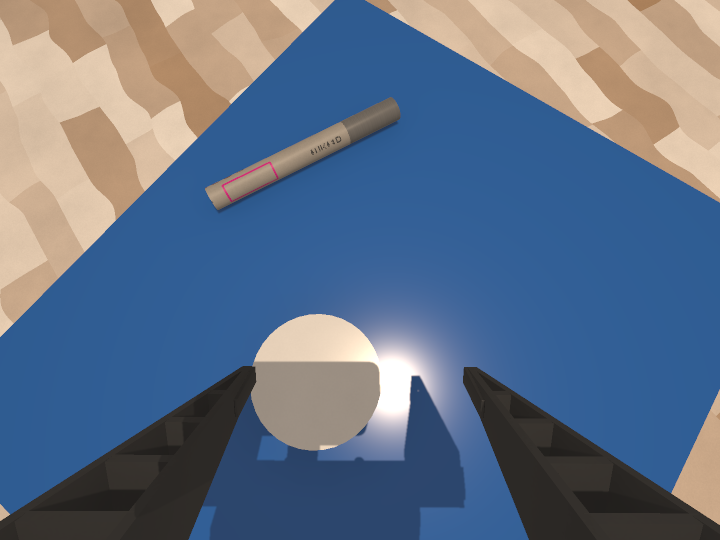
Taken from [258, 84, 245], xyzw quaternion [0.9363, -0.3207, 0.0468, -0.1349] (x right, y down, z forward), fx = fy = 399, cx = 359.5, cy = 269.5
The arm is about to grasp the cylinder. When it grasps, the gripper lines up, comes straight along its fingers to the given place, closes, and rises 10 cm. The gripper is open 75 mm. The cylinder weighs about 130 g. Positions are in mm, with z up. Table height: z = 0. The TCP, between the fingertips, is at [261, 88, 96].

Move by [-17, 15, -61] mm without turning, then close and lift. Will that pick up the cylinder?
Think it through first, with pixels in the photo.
Open fingertips: [241, 374] and [388, 374]
Their height above the table: 34 mm
Way in: clear.
The fingers overlap it by 18 mm from their tips.
Width at the pads: 62 mm
Once gripped, the pads press on it head-on.
Weight: about 130 g
Center of mass: [320, 380]
The pads can hold that.
Answer: Yes.
